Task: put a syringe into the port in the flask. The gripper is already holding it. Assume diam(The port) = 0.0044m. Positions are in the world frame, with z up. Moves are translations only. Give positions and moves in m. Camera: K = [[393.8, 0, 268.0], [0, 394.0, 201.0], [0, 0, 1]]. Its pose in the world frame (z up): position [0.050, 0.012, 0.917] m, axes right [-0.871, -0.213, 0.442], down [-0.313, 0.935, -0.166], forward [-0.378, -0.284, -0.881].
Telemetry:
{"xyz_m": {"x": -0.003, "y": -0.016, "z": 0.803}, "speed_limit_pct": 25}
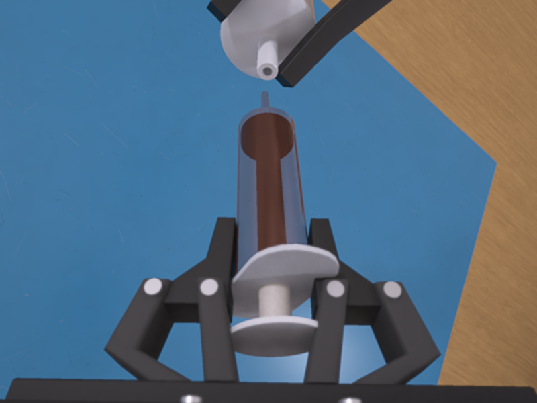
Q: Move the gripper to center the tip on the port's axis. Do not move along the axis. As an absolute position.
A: {"x": -0.002, "y": -0.018, "z": 0.807}

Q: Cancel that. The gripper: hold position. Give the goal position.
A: {"x": -0.003, "y": -0.016, "z": 0.803}
